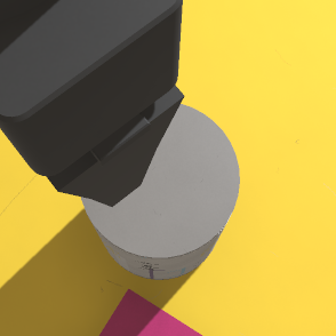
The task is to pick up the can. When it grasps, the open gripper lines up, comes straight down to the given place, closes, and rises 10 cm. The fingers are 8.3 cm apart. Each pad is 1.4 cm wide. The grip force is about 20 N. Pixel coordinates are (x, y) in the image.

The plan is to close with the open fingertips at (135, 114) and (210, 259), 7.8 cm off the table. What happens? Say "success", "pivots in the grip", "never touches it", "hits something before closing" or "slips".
success
